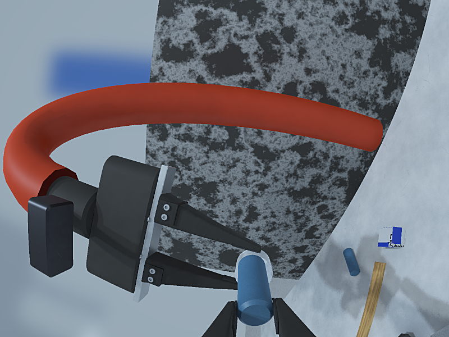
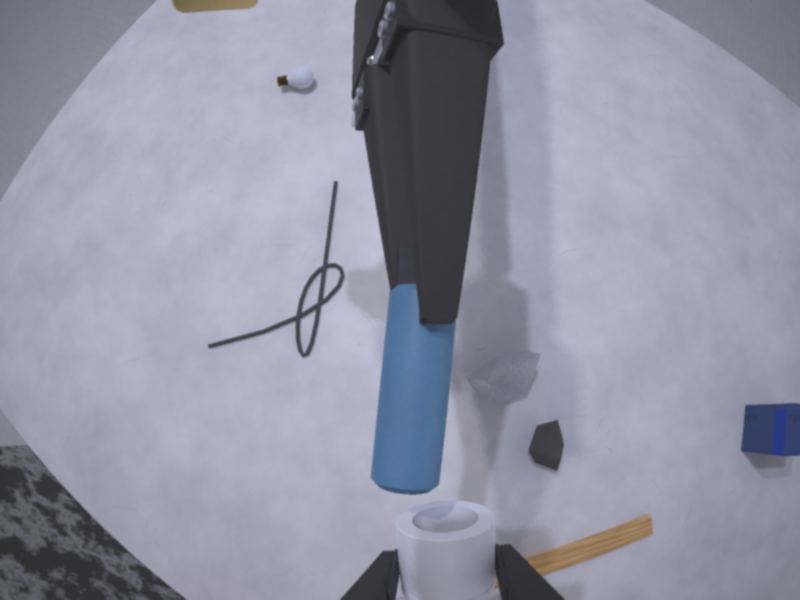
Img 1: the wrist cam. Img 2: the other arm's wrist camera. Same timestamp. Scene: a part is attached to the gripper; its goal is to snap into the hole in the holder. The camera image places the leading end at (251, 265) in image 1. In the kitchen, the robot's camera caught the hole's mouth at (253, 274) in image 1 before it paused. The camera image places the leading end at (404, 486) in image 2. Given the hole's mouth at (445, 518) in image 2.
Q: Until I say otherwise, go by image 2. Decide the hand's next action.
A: Tilt the part's rear end 9 degrees to the left and 4 degrees toward the viewer, pivoting on its leading end. Move the part 11.1 mm to the right and 4.5 mm away from the viewer. Then push it straight in.
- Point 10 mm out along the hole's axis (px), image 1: (254, 279)
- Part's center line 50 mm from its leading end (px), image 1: (255, 309)
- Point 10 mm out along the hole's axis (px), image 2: (443, 487)
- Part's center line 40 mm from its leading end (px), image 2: (418, 344)
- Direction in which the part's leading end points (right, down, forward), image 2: [-0.10, 0.98, -0.14]
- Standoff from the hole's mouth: 12.7 mm
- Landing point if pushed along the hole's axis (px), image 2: (407, 527)
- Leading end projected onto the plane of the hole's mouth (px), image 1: (251, 259)

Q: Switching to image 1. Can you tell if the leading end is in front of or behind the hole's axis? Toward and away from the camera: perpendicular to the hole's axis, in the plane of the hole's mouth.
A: In front

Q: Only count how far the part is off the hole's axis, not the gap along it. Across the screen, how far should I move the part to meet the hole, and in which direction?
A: 1.5 mm to the right
